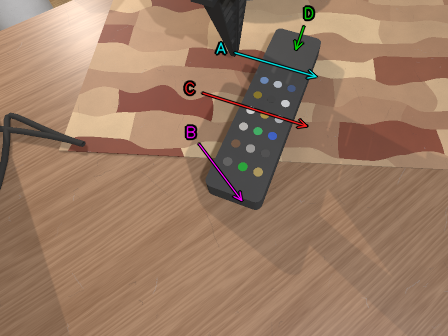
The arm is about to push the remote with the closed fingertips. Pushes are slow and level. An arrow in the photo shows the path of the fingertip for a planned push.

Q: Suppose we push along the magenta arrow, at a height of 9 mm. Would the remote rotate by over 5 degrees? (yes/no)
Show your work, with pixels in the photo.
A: The push goes from (199, 144) to (241, 200).
In the photo, it goes mostly down.
The center of mass is at (269, 108).
The push's line passes left of the center of mass.
Pushing down, left of the center of mass, turns it counterclockwise.
Answer: yes
